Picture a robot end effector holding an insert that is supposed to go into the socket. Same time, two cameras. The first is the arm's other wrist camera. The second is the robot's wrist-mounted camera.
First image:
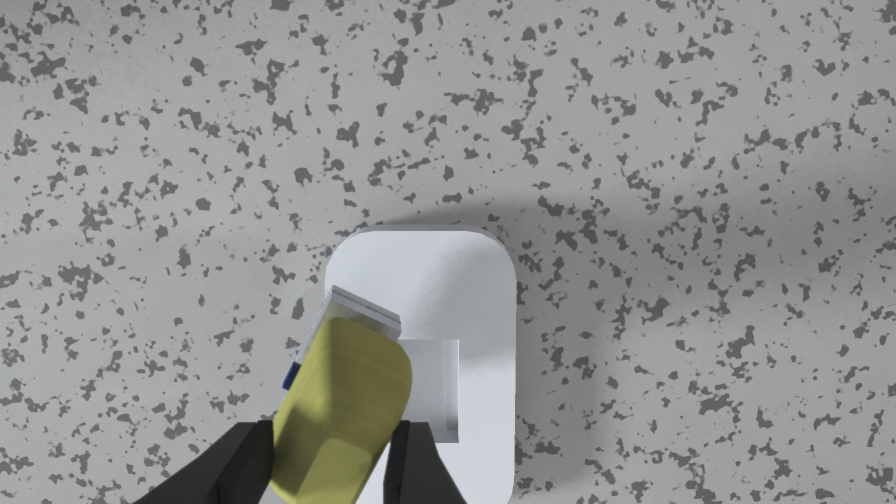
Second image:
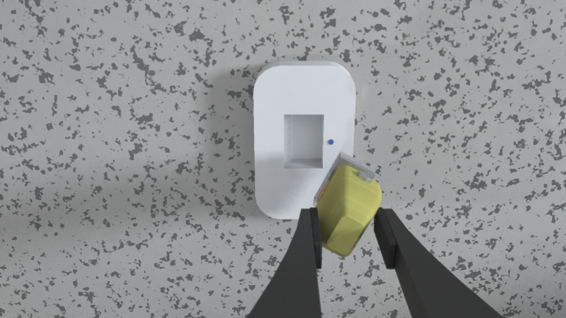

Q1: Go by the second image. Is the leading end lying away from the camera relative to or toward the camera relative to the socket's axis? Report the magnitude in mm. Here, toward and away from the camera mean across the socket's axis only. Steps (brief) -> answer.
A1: The second image: leading end at [343, 182], socket at [303, 141]
The first image: leading end at [342, 345], socket at [421, 391]
Let g be the gap along the axis, d the offset away from the second image's camera, and s the offset to the right in the second image
s ≈ 11.0 mm
In the second image it looks 16.0 mm out along the axis: 0.31 g + 0.95 d - 0.09 s = 16.0
In the first image it looks -6.9 mm out along the axis: 0.31 g - 0.9 d + 0.29 s = -6.9
Solving: g = 9.9 mm, d = 14.6 mm
Answer: 14.6 mm away
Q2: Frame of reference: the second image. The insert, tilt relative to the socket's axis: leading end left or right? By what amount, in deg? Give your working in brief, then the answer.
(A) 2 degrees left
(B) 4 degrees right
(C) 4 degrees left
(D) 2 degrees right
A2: Leading end at [343, 182]
30 mm back along its center line: [344, 210]
If it were straight, that would be at [353, 219]
The difference has a component of 7.6 px left
At about 3.31 px/mm, that's 7.6 / 3.31 = 2.3 mm
Its rear end leans asin(2.3 / 30) = 4° that way, so its leading end points right
Answer: B
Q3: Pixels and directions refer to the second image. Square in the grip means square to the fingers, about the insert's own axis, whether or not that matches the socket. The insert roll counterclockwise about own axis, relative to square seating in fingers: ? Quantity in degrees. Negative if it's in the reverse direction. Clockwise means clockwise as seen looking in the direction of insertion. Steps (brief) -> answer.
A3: Across its leading end, its midline runs from [327, 174] to [358, 190]
Square in the fingers, that would run from [325, 181] to [360, 182]
So it's rolled about 28° clockwise
Answer: -28
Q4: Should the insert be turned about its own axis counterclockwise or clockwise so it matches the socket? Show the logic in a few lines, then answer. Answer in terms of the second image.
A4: Across its leading end, its midline runs from [327, 174] to [358, 190]
Matched to the socket, that would run from [325, 181] to [360, 182]
So it's rolled about 27° clockwise
Answer: Counterclockwise
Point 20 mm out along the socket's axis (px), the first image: [418, 428]
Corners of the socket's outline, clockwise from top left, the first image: [383, 339], [458, 339], [458, 442], [385, 442]
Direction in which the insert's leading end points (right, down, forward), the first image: [-0.10, -0.23, 0.97]
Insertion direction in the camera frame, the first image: [0.00, -0.15, 0.99]
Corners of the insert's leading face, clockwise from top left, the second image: [340, 151], [371, 168], [345, 211], [315, 195]
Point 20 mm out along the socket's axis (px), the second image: [305, 160]
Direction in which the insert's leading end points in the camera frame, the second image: [0.10, -0.25, 0.96]
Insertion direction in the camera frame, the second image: [0.00, -0.33, 0.94]
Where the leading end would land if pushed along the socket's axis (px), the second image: [340, 172]
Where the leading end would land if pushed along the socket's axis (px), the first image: [348, 331]
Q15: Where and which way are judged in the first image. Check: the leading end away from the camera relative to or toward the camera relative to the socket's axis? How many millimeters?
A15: 8.0 mm toward
